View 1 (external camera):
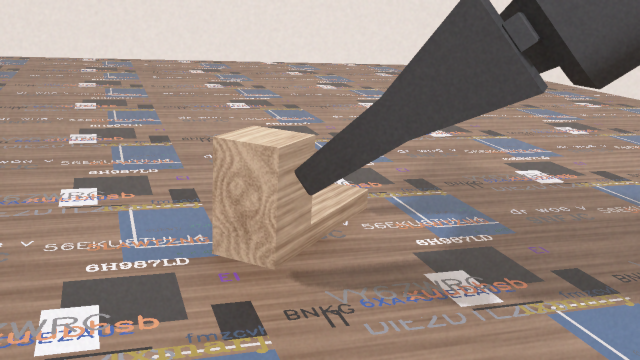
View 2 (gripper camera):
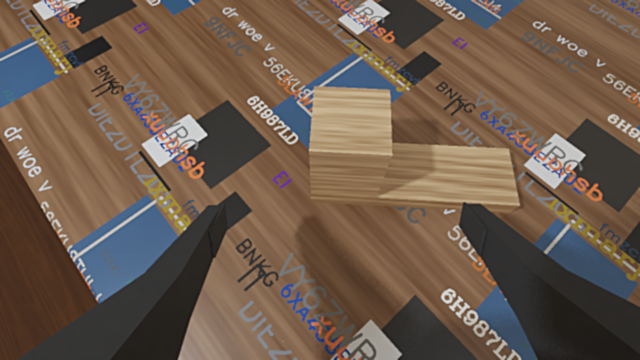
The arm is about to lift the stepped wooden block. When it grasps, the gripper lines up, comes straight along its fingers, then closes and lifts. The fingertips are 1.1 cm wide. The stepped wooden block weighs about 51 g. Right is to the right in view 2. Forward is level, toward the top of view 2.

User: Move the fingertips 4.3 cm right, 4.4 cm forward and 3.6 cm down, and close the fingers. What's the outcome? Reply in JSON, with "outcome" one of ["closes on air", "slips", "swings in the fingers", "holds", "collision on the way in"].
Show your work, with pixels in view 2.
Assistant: Open fingertips: (334, 159) and (503, 158)
Their height above the table: 1.5 cm
Way in: a finger hits the stepped wooden block at (337, 171).
Answer: {"outcome": "collision on the way in"}
